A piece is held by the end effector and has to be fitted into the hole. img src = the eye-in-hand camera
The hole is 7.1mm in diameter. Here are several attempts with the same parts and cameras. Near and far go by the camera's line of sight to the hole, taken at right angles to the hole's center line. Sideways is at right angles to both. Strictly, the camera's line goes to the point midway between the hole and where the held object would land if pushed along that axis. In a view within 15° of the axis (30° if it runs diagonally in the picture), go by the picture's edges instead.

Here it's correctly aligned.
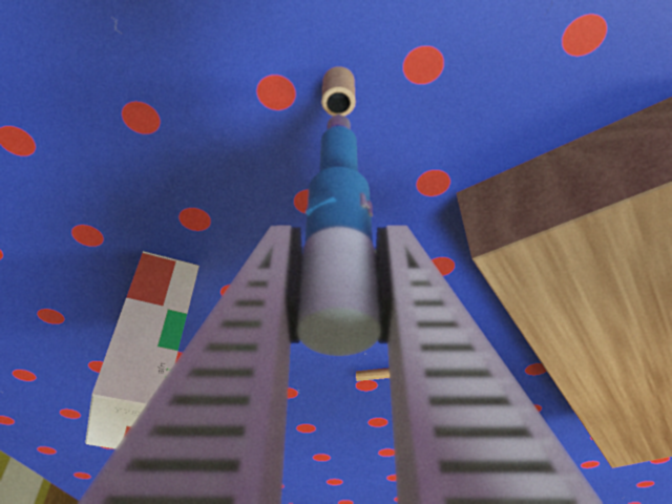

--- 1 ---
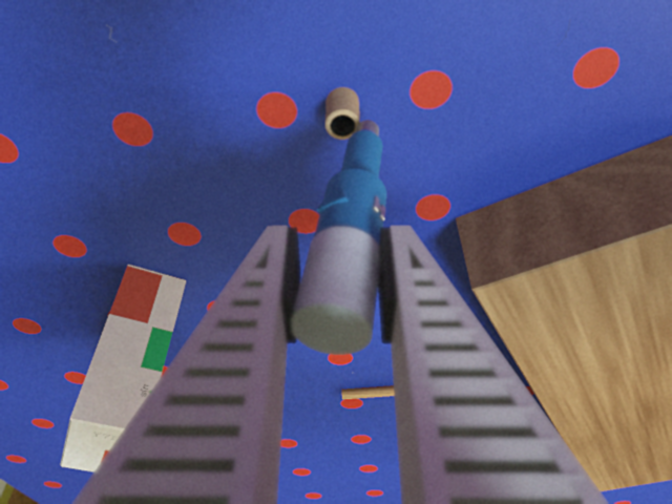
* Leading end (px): (368, 128)

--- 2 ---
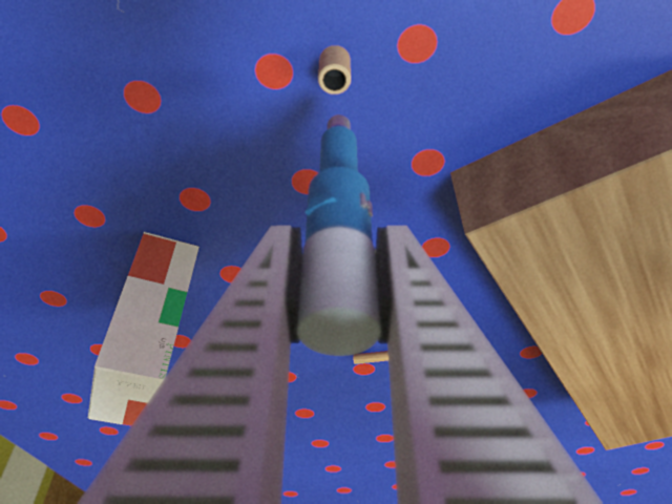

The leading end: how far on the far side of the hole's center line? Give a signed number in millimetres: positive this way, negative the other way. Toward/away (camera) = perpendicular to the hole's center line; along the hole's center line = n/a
2.4
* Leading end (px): (338, 122)

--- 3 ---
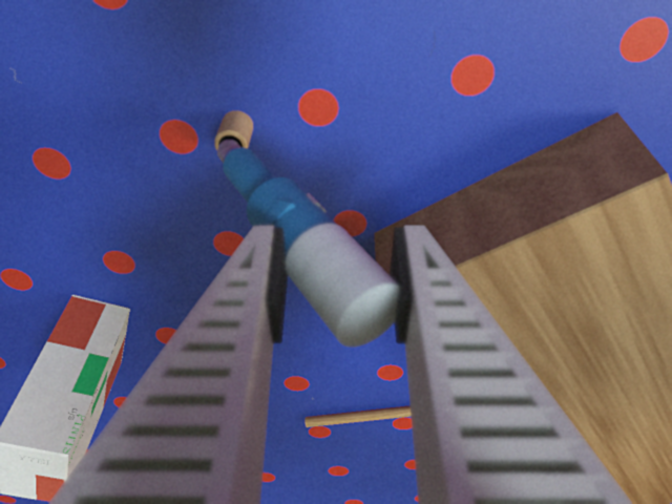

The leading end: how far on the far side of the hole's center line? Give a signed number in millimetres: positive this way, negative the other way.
-5.0
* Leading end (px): (226, 148)

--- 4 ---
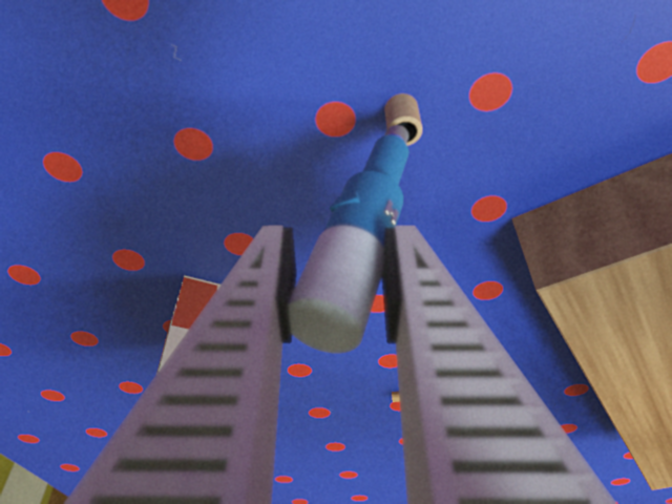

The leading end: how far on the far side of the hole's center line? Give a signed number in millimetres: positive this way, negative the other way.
-1.4
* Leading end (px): (397, 133)

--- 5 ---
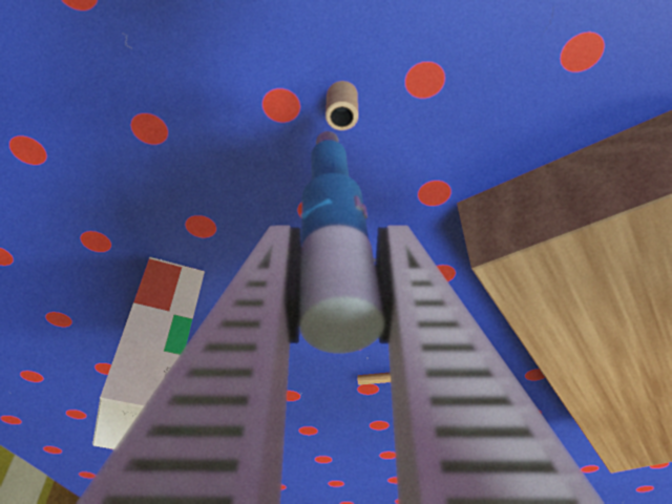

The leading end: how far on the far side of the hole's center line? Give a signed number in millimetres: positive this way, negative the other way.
0.2
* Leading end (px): (327, 139)

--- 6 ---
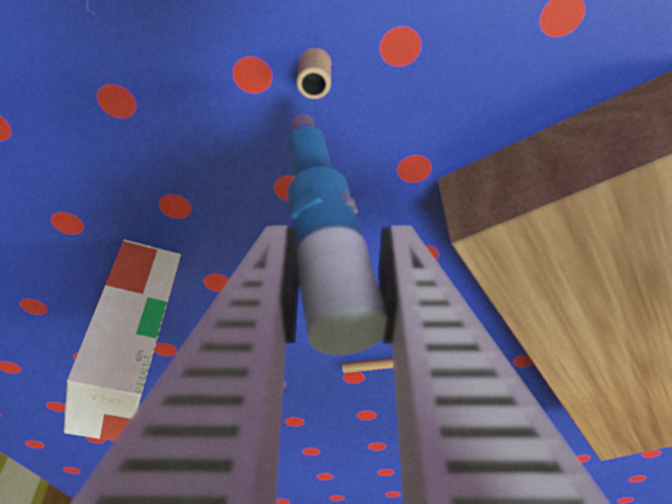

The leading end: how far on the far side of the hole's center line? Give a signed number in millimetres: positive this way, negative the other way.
4.3
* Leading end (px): (302, 122)

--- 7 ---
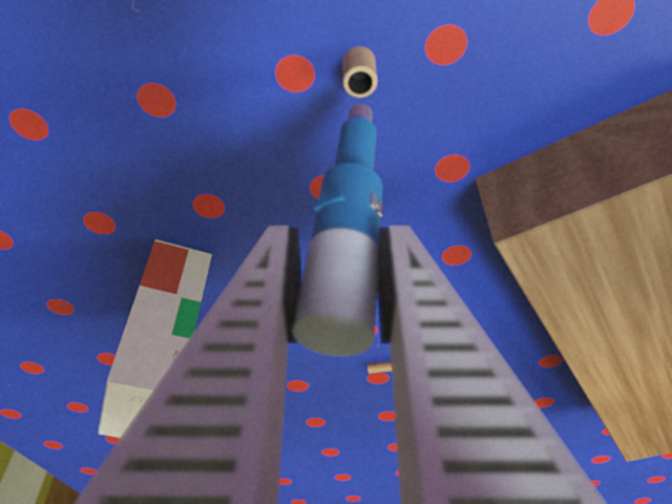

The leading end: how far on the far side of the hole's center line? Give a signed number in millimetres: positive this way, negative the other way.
1.9
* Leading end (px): (361, 111)
